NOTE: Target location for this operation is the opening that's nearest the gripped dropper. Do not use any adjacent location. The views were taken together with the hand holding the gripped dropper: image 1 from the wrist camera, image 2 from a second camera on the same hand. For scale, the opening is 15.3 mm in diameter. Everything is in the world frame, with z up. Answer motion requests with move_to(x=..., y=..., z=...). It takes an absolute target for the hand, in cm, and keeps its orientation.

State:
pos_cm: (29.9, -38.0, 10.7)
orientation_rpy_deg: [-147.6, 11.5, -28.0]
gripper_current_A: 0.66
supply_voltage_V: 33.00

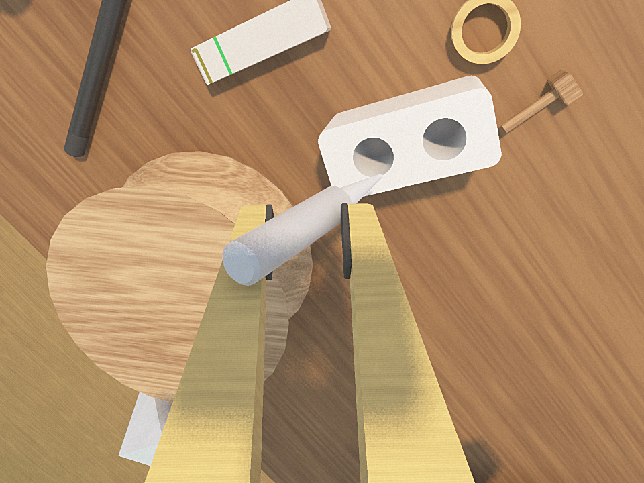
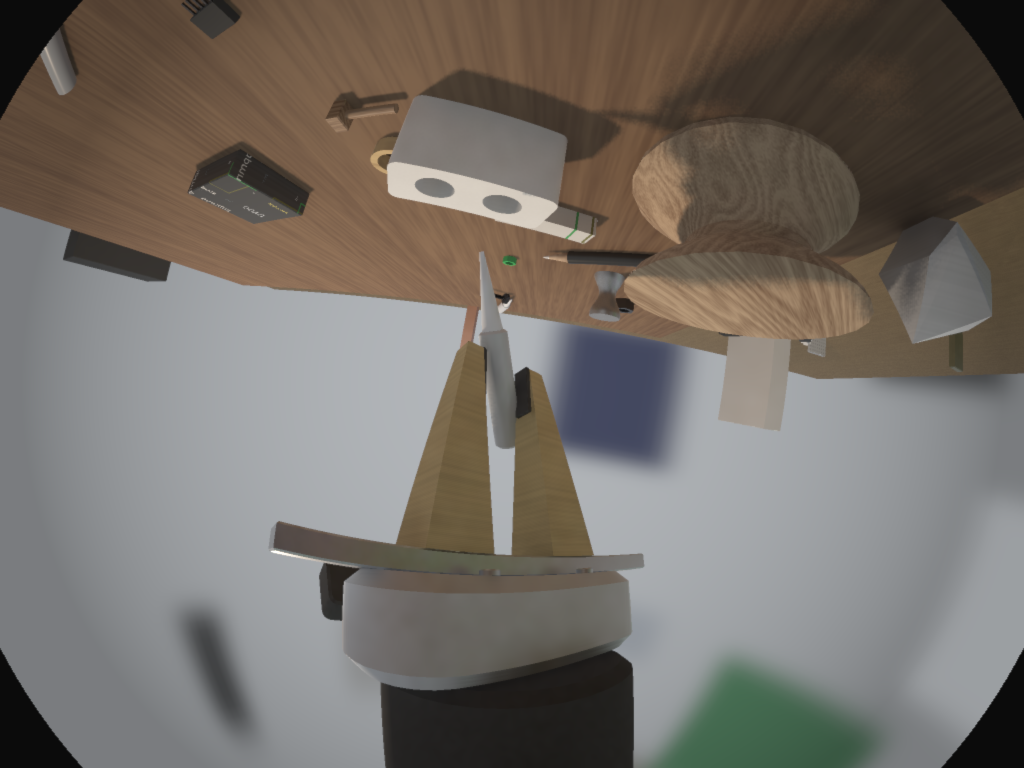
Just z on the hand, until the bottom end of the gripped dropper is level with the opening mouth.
move_to(x=29.9, y=-38.0, z=8.5)
